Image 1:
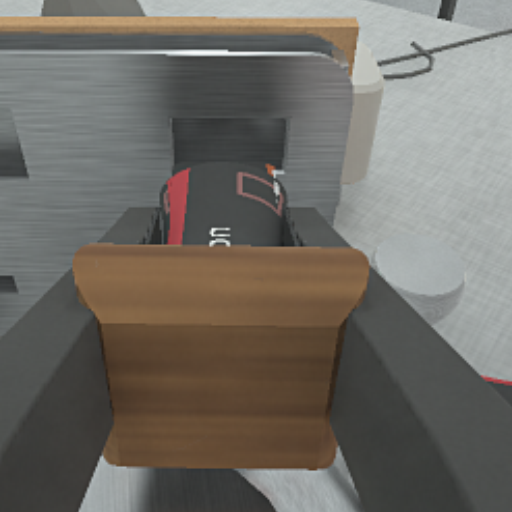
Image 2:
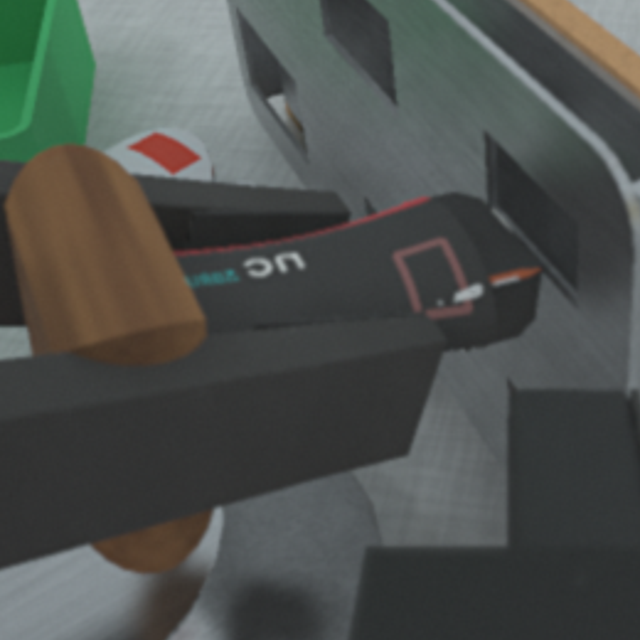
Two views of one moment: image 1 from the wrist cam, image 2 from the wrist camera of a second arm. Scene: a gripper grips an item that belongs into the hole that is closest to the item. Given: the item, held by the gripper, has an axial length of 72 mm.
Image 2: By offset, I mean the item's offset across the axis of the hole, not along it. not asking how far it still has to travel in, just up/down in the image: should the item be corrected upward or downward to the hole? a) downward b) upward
b
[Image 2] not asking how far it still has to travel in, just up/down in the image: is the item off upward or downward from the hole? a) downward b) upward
a
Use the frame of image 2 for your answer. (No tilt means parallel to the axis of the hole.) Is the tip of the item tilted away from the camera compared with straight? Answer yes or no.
yes
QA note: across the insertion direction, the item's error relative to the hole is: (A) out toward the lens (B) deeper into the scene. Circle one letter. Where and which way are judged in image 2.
B
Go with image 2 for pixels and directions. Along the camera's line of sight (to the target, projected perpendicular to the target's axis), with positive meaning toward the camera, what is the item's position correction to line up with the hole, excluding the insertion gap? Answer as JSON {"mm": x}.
{"mm": 6}
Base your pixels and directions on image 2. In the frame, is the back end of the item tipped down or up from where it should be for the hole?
up
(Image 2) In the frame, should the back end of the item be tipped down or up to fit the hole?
down
